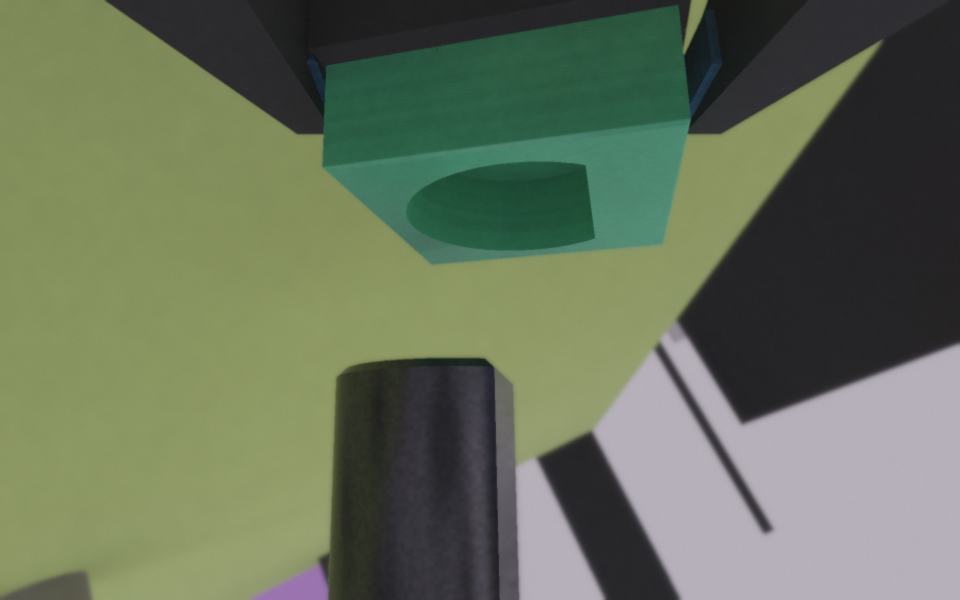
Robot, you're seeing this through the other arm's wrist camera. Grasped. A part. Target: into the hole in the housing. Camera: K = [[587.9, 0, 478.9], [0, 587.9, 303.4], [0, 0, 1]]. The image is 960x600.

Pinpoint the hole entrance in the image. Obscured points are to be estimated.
(523, 214)
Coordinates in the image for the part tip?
(445, 370)
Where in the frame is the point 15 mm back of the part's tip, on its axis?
(445, 479)
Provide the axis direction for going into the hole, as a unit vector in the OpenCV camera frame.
[-0.02, -0.98, 0.22]
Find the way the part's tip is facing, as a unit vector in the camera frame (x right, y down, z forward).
[-0.02, -0.97, 0.22]
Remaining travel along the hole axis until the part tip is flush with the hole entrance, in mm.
19 mm
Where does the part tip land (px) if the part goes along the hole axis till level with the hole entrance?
(444, 244)
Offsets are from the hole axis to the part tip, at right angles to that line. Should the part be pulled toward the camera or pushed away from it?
pulled
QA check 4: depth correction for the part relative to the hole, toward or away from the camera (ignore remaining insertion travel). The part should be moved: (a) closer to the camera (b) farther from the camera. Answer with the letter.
a
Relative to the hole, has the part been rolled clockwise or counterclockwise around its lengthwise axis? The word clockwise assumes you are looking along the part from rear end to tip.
Clockwise
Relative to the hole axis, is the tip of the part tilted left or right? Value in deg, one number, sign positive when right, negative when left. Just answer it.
0.2
